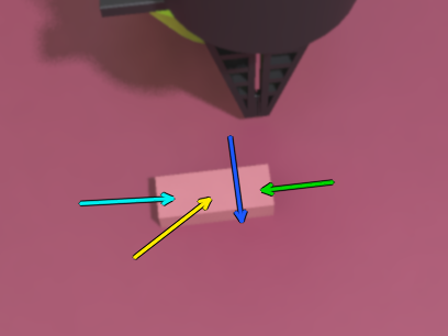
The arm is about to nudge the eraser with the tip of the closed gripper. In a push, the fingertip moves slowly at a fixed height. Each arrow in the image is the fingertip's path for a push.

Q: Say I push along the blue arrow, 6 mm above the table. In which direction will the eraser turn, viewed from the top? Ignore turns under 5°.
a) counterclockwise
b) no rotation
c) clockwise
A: c
